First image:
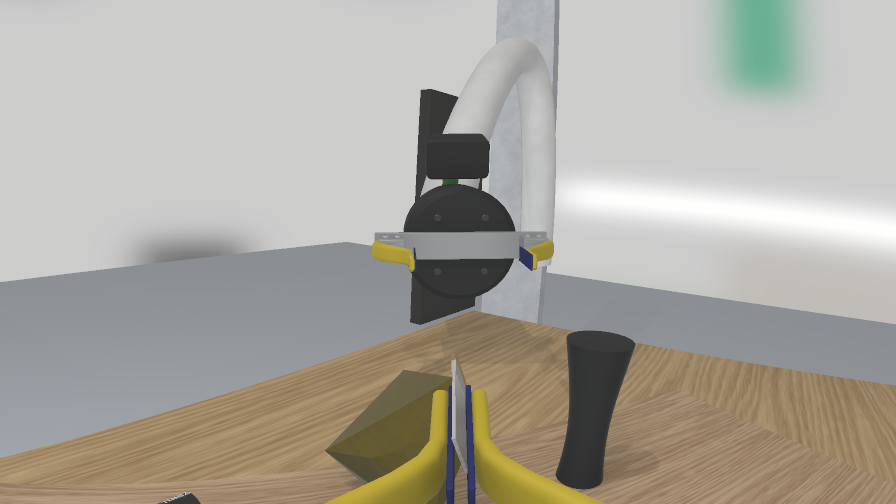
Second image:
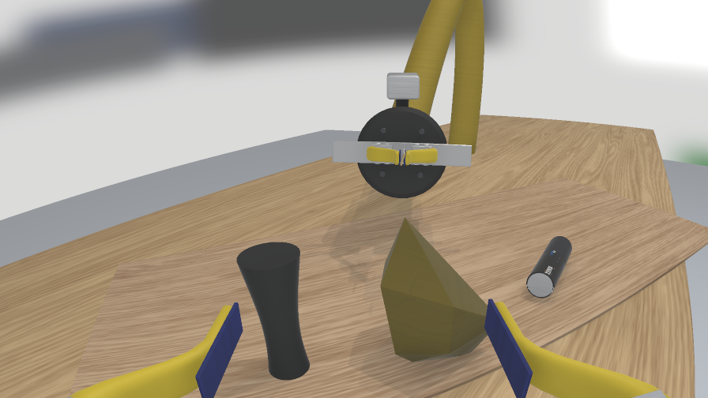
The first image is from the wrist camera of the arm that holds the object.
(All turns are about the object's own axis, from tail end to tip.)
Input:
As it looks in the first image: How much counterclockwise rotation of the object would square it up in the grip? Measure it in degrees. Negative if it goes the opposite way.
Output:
-16.4
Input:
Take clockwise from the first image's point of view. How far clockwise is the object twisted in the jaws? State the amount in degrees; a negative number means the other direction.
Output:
-16.4
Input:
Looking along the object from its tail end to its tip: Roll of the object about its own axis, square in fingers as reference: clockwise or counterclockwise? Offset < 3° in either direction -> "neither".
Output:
Counterclockwise
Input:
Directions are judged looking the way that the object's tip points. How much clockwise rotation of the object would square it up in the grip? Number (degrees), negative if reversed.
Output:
16.4
